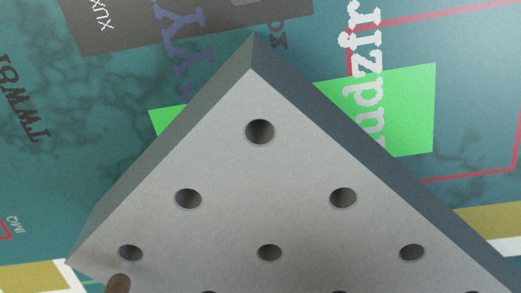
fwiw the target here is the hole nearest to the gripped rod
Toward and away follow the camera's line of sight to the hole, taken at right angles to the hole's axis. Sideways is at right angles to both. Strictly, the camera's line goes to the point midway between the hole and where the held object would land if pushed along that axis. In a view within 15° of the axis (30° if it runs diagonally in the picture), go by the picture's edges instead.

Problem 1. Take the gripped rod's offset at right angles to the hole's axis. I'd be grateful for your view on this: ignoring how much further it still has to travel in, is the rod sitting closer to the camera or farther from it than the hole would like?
farther
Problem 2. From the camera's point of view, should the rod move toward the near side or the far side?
Toward the near side.
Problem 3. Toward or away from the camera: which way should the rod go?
Toward the camera
